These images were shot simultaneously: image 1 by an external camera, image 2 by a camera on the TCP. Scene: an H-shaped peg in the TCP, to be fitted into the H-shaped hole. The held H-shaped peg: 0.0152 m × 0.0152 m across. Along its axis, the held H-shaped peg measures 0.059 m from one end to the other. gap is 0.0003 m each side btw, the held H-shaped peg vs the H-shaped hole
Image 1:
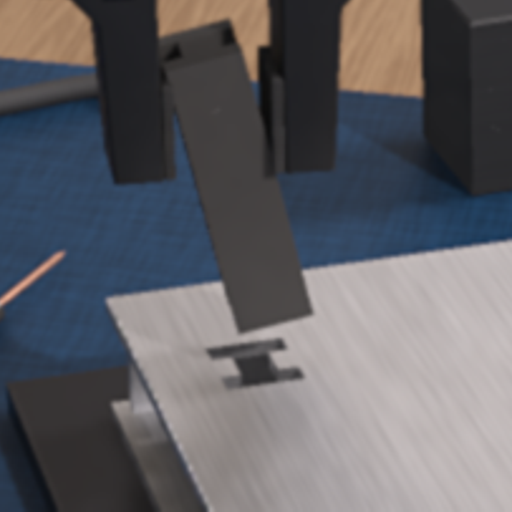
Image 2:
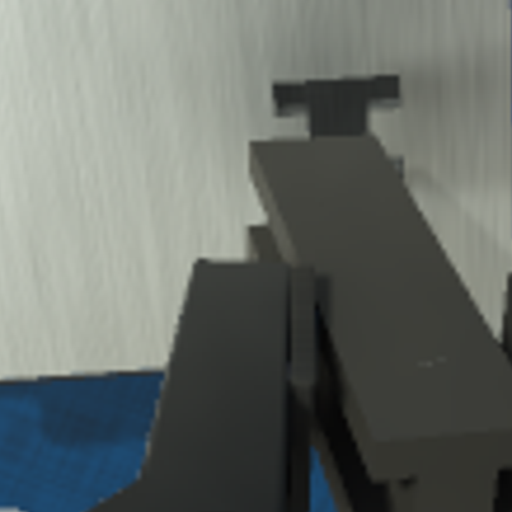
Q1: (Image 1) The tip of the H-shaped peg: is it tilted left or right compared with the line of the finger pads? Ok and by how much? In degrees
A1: 12° right
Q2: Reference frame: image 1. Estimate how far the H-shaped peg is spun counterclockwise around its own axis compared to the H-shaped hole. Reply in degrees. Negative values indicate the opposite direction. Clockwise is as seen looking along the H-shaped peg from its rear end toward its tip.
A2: -7
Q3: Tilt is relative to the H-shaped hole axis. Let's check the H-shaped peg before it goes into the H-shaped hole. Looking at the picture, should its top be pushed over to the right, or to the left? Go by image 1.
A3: Right
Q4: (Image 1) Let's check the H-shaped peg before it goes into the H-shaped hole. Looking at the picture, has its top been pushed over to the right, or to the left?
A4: Left
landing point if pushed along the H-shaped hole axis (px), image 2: x=308, y=156
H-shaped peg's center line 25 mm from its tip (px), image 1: x=239, y=195
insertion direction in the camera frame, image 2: [-0.02, -0.39, 0.92]
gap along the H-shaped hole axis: 10.9 mm
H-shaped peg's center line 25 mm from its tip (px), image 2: x=360, y=303
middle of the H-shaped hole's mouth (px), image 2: x=339, y=136
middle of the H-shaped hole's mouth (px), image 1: x=254, y=363
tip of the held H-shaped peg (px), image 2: x=310, y=195
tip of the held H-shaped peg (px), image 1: x=269, y=305
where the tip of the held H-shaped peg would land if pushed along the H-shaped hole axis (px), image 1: x=271, y=354
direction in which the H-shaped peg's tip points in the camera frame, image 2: [-0.22, -0.40, 0.89]
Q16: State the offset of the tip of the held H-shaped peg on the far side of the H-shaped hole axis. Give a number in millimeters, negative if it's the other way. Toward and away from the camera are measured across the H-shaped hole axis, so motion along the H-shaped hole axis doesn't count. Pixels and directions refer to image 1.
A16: 3.3
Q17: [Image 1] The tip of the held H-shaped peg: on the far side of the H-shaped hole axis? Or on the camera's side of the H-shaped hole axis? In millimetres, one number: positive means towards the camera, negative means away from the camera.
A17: -3.3
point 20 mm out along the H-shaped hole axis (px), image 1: x=251, y=273
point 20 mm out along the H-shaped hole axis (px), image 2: x=345, y=209
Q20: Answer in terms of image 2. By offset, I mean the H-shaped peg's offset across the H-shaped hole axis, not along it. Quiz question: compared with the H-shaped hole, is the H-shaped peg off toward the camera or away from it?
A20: Away from it
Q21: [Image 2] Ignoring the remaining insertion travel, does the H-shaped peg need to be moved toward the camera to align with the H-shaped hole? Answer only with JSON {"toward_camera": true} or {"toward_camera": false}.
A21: {"toward_camera": true}
